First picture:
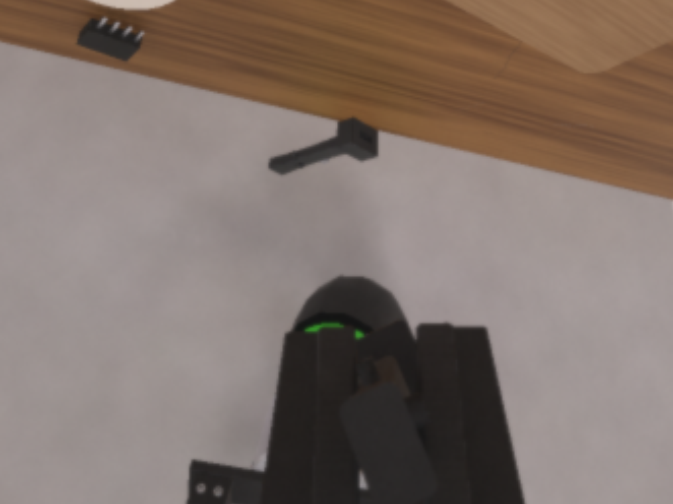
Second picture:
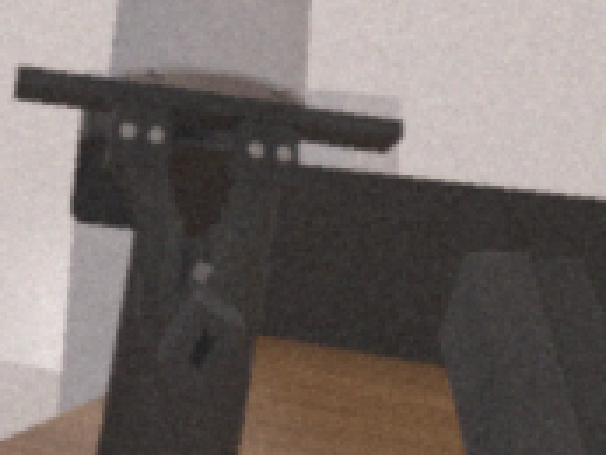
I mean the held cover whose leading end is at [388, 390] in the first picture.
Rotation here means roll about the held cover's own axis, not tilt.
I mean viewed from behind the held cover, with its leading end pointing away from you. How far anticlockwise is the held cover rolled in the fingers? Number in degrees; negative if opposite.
22
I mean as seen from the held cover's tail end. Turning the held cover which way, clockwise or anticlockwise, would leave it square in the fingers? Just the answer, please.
clockwise
